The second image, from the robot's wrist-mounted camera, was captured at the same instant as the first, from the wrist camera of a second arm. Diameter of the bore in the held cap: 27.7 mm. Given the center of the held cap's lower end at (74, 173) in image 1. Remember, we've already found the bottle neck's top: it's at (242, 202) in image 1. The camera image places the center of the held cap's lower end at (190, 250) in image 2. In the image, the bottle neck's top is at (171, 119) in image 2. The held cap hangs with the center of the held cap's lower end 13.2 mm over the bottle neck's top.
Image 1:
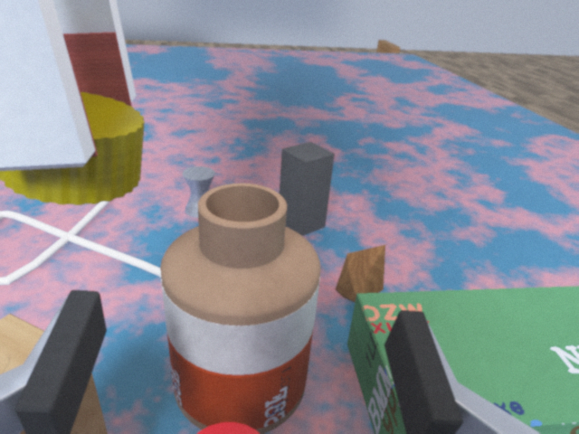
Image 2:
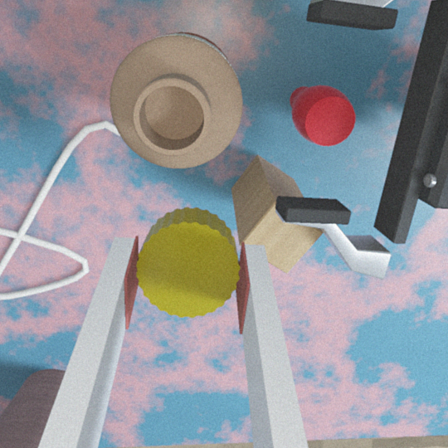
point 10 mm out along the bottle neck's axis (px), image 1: (243, 172)
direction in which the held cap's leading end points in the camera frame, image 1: [-0.23, 0.85, 0.48]
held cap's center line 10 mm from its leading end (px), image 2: (189, 262)
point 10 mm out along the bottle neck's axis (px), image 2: (169, 126)
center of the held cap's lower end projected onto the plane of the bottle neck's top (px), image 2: (191, 232)
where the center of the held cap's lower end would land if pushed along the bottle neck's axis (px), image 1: (83, 216)
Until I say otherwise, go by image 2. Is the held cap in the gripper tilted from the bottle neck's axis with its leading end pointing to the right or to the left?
right
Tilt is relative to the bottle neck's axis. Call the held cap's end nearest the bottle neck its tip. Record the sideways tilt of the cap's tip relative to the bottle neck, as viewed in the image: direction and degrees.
Right, 2°
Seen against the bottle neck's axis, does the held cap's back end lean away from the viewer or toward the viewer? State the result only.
toward
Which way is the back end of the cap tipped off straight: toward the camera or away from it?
The back end is tipped toward the camera.
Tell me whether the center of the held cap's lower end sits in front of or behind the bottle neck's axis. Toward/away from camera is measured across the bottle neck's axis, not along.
behind
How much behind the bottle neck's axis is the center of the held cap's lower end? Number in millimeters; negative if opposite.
42.2
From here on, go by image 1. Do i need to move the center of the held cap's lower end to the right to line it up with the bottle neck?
yes
